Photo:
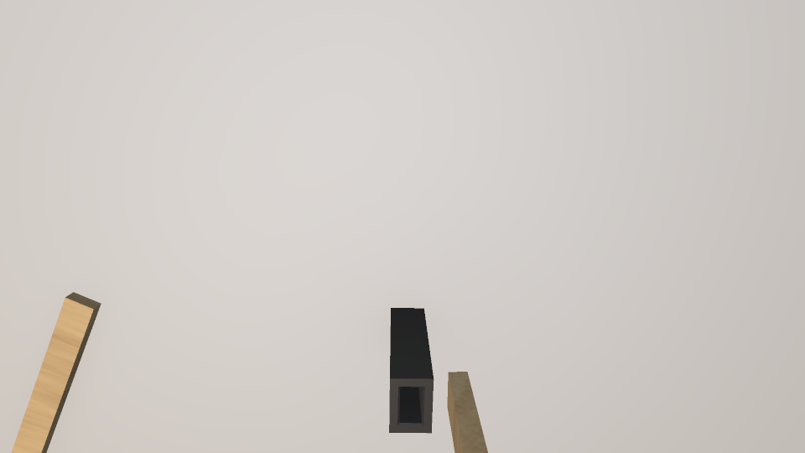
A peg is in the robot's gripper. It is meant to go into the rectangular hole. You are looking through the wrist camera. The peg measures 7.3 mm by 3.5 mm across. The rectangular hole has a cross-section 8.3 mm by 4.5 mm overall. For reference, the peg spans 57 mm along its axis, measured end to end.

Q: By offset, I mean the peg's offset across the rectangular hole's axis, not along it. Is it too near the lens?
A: Yes

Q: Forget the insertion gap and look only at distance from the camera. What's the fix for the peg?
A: Move it away from the camera.

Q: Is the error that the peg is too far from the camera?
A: No

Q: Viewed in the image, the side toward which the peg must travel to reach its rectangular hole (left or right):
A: Left

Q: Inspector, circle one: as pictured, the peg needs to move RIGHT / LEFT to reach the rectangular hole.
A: Left
